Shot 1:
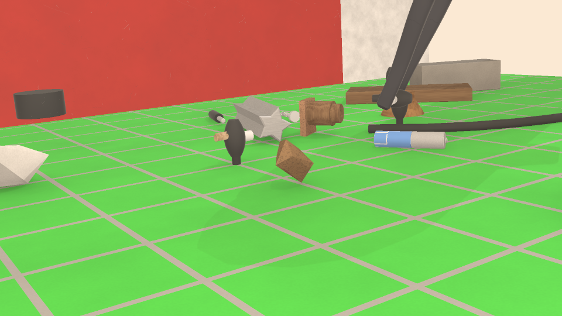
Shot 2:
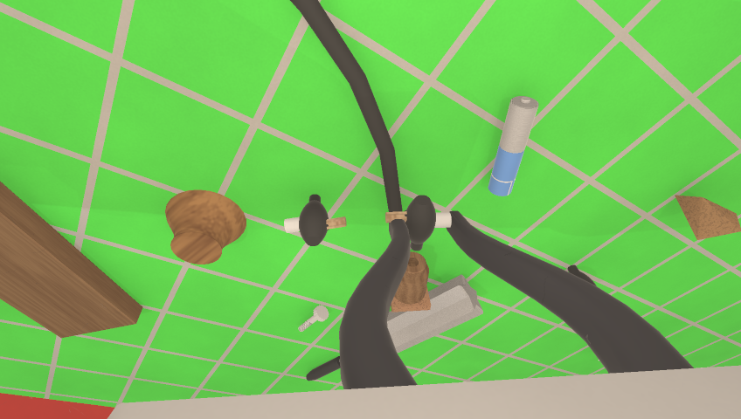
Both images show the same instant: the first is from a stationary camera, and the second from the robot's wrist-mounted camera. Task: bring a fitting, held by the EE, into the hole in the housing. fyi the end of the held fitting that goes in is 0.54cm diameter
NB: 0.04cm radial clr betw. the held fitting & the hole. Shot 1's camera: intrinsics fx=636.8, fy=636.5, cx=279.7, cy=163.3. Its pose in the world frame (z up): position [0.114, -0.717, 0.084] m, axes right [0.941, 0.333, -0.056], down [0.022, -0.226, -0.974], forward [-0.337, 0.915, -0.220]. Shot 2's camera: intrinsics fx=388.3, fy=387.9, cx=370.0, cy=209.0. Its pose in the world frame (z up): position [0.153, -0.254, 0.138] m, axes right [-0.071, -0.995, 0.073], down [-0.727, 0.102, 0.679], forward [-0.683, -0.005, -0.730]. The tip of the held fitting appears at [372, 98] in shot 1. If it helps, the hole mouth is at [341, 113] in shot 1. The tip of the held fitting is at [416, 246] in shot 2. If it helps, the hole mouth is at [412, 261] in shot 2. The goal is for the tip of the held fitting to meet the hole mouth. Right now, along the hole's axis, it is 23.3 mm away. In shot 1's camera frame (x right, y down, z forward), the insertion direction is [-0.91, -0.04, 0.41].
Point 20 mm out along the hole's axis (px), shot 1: [367, 113]
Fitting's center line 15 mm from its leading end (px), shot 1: [393, 98]
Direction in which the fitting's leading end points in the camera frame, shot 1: [-0.91, -0.04, 0.41]
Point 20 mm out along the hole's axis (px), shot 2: [416, 234]
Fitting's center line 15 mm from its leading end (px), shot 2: [419, 222]
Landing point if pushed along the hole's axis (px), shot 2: [411, 279]
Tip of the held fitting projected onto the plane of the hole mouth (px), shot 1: [341, 98]

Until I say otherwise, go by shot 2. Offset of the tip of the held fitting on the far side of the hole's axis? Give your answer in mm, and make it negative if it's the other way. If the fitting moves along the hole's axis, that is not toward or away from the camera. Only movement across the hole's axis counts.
-10.7

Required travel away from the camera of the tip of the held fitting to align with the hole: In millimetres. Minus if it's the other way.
+10.7
